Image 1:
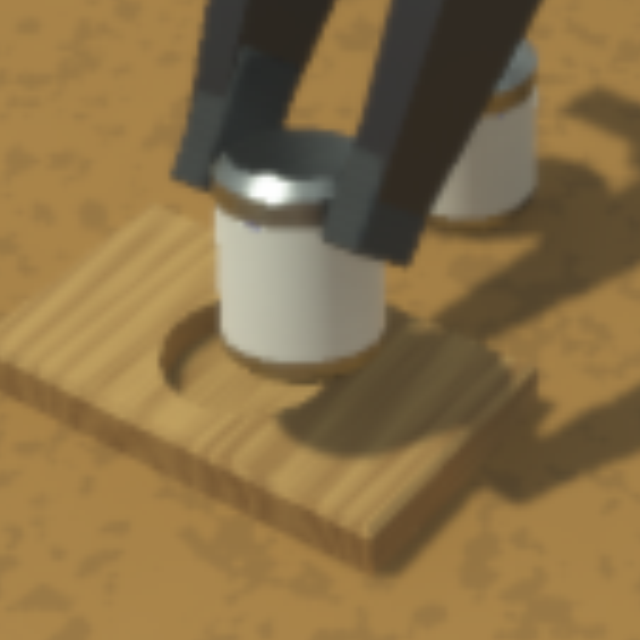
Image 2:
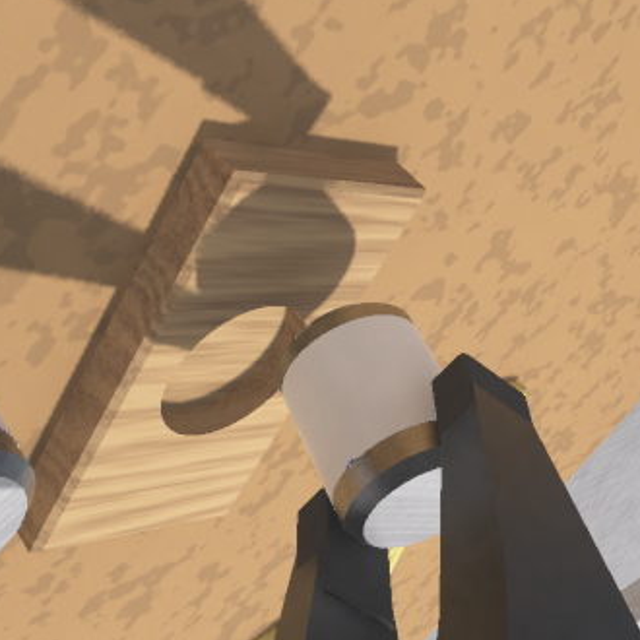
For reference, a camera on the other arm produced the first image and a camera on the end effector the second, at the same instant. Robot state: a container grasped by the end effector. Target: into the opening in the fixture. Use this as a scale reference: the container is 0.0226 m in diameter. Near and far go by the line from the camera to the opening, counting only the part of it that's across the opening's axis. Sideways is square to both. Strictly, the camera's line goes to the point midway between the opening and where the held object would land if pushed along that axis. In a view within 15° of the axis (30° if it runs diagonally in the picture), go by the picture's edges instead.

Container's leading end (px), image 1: [304, 352]
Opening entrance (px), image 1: [251, 352]
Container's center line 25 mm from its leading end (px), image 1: [298, 187]
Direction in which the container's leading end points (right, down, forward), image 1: [-0.01, 0.86, 0.51]
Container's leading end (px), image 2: [341, 345]
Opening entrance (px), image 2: [236, 372]
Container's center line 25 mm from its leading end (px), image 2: [410, 478]
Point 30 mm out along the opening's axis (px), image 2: [347, 511]
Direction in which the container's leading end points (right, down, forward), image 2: [-0.38, -0.67, 0.63]
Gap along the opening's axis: 11 mm
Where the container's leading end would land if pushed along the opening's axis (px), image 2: [301, 300]
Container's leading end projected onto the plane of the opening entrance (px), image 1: [309, 409]
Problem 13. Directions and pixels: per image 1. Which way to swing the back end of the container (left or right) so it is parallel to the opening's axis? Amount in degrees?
Left, 2.7°
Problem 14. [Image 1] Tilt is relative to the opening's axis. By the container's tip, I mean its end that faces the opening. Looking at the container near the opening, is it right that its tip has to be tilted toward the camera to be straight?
No
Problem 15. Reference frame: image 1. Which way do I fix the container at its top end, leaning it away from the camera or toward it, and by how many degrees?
Toward the camera, 12.9°
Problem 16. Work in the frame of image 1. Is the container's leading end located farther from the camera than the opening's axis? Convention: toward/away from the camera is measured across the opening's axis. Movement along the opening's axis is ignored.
No
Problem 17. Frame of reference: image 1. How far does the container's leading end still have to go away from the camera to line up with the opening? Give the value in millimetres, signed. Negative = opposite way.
14
